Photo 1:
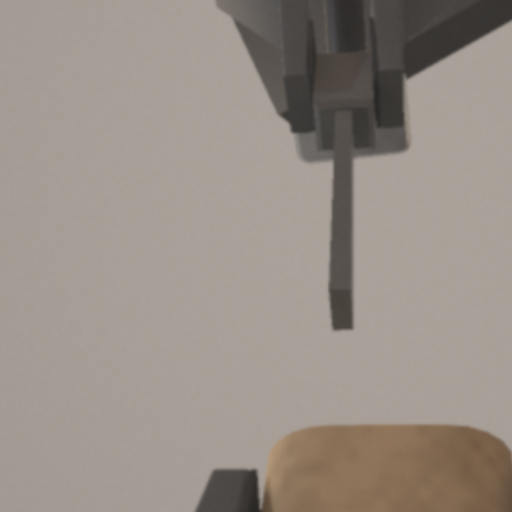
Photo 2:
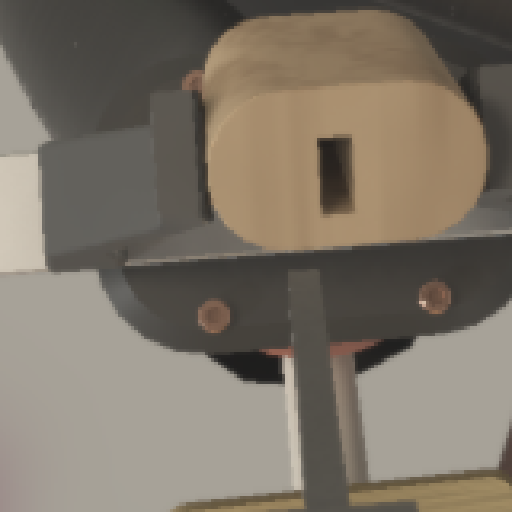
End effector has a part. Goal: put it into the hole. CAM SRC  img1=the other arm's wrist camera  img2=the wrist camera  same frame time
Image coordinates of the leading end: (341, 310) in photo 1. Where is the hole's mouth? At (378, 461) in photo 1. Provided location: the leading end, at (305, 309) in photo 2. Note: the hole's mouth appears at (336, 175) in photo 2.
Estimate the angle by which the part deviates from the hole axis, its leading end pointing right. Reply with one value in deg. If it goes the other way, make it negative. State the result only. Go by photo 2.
2
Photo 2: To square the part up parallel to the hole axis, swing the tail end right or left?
Right
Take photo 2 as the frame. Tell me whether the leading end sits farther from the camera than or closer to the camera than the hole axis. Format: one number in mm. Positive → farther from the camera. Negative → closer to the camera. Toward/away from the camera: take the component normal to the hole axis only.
5.1
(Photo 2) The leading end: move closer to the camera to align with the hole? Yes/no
Yes
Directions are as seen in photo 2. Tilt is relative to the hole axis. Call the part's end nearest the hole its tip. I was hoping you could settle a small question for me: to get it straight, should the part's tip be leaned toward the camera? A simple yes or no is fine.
Yes
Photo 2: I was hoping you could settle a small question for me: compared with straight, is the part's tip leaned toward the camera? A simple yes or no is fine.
No
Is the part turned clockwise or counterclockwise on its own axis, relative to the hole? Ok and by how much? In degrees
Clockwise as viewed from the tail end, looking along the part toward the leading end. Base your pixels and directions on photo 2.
0°
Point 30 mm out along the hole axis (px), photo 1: (381, 272)
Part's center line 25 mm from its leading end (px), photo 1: (343, 192)
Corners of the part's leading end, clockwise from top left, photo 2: (287, 271), (318, 268), (323, 348), (292, 350)
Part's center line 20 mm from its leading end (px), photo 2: (315, 408)
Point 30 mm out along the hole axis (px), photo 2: (374, 298)
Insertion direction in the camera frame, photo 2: [-0.09, -0.22, 0.97]
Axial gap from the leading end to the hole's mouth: 17.6 mm
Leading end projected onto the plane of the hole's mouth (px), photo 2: (291, 236)
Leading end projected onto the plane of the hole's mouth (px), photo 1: (332, 431)
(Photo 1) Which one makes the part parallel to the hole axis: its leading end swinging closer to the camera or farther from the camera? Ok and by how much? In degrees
3° farther
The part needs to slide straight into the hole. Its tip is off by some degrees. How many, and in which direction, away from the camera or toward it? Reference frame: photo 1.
3 degrees, toward the camera.
